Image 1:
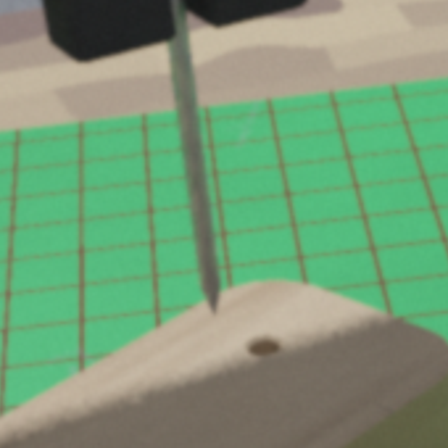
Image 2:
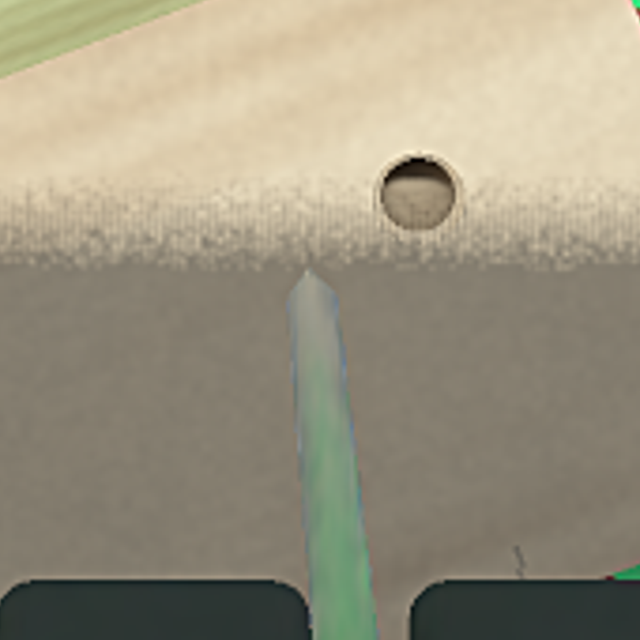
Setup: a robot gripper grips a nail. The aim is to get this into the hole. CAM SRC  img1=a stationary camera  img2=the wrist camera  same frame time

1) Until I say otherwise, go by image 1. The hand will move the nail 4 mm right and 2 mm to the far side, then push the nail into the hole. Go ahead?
Yes. It's already straight, so go ahead.
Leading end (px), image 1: (214, 314)
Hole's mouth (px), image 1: (264, 345)
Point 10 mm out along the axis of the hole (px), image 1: (253, 256)
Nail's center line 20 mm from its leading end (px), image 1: (189, 124)
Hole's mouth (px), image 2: (418, 198)
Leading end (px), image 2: (309, 271)
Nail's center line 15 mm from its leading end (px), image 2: (327, 454)
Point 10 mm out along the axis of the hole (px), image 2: (439, 302)
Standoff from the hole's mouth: 5 mm
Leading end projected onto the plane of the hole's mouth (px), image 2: (303, 215)
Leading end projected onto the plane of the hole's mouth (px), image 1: (221, 363)

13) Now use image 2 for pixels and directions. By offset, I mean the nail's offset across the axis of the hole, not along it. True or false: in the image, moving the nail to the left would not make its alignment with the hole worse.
False

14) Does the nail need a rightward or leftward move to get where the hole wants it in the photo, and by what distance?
Rightward, 5 mm
